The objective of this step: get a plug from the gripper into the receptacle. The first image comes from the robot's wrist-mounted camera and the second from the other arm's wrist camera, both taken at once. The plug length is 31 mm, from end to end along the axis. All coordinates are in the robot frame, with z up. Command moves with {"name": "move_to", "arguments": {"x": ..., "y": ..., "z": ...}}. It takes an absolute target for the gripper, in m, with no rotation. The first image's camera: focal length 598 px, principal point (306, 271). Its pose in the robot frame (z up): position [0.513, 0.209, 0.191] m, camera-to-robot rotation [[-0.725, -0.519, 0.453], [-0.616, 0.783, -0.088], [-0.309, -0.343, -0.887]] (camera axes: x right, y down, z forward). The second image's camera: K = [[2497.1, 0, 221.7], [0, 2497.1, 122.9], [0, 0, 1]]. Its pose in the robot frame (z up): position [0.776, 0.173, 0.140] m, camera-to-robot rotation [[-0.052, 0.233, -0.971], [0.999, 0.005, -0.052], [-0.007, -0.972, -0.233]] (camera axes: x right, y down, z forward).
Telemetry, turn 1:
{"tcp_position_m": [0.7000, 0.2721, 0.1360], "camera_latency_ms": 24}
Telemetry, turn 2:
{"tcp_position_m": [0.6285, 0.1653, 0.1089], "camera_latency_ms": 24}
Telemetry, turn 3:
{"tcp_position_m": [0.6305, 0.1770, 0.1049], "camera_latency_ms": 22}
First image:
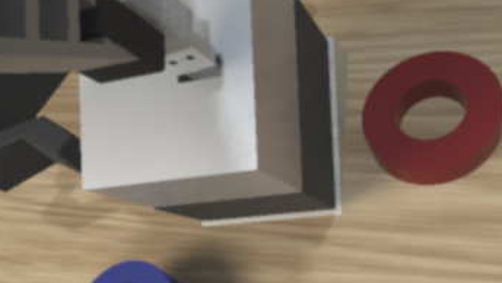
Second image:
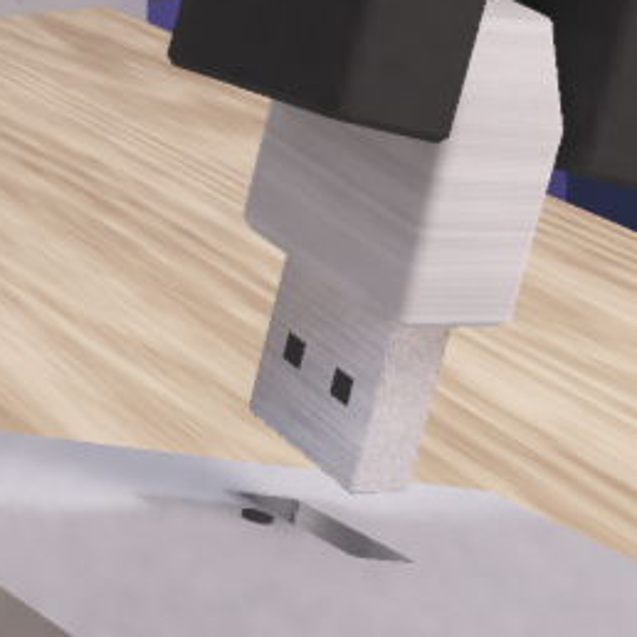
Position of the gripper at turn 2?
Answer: [0.6285, 0.1653, 0.1089]
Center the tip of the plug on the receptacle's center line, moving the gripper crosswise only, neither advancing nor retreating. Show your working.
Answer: Now at [0.6305, 0.1770, 0.1049]
Move by [0.0013, 0.0011, 0.0000]
x: 0.6305 + 0.0013 = 0.6318
y: 0.1770 + 0.0011 = 0.1781
z: 0.1049 + 0.0000 = 0.1049
Final answer: {"name": "move_to", "arguments": {"x": 0.6318, "y": 0.1781, "z": 0.1049}}
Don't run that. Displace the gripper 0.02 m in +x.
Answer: {"name": "move_to", "arguments": {"x": 0.6505, "y": 0.1770, "z": 0.1049}}
